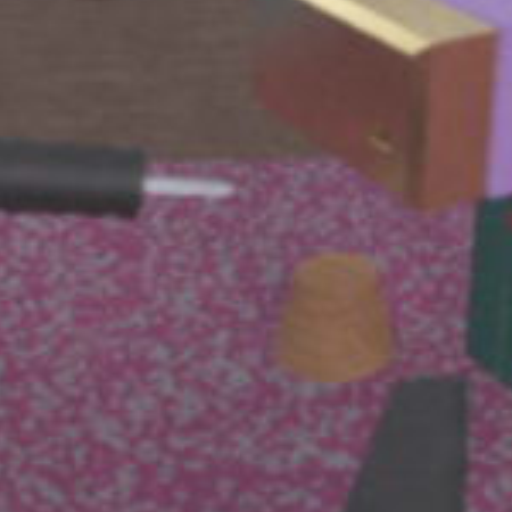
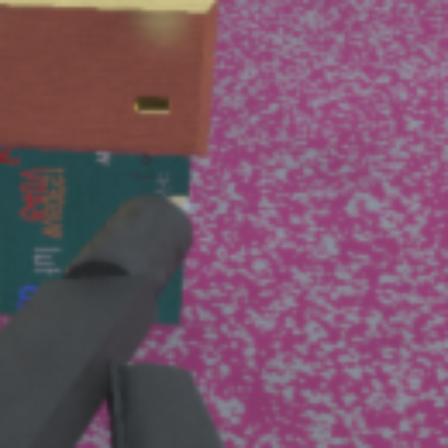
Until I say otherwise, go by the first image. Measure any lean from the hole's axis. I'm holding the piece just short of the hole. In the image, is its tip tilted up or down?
Down

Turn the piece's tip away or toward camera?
away

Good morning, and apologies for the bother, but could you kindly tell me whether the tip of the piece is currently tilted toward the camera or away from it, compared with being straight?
Toward

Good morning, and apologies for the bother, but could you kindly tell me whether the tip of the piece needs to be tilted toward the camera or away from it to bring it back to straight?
Away

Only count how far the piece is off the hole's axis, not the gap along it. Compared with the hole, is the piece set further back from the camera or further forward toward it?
Further forward

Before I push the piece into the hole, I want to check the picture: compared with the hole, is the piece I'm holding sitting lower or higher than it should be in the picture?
lower

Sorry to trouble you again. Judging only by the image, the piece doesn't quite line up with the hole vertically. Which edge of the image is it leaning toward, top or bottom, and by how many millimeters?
Bottom, 1.7 mm

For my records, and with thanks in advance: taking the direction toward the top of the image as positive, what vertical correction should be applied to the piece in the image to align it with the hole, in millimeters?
+1.7 mm
